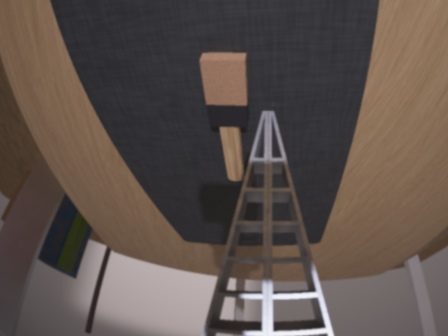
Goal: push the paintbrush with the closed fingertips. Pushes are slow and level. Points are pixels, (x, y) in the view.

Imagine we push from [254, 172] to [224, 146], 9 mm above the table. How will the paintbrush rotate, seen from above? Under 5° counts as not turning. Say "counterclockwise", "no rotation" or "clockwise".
clockwise
